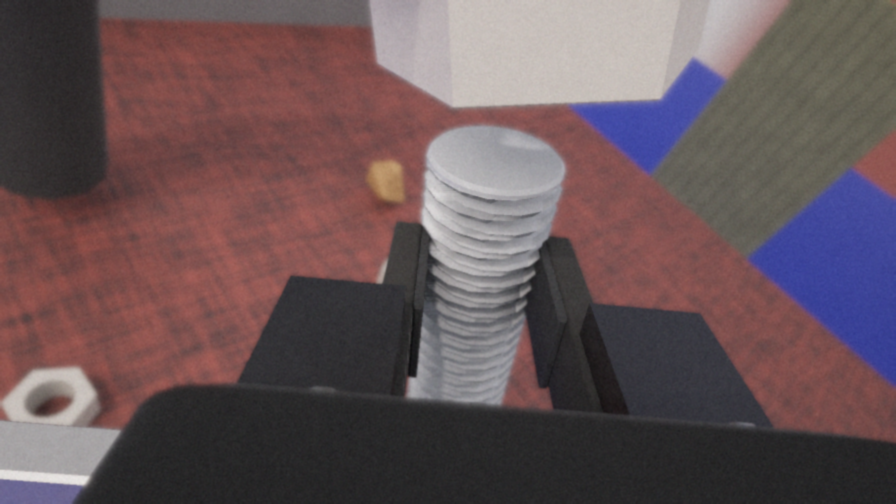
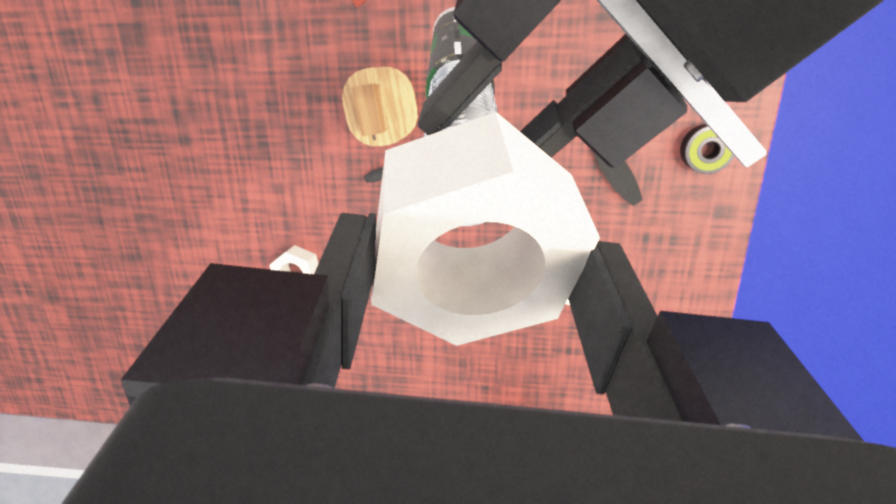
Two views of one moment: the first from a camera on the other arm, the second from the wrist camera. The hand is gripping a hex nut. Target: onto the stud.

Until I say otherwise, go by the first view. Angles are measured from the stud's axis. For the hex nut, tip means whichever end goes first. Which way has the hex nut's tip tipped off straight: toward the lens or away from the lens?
Toward the lens, by 2°.

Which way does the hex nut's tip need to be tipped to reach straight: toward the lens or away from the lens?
Away from the lens, by 2°.

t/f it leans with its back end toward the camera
false

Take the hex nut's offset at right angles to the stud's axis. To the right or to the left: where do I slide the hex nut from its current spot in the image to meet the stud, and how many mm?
To the left, 2.9 mm

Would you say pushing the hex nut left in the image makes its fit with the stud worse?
No

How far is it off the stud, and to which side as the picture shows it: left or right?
2.9 mm to the right

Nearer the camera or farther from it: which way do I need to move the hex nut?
Farther from it.

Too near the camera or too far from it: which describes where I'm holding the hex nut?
Too near the camera.

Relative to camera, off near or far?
Near

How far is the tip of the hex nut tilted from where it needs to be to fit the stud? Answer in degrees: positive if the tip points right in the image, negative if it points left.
+9°

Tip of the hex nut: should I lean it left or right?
Left.

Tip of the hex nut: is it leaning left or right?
Right.
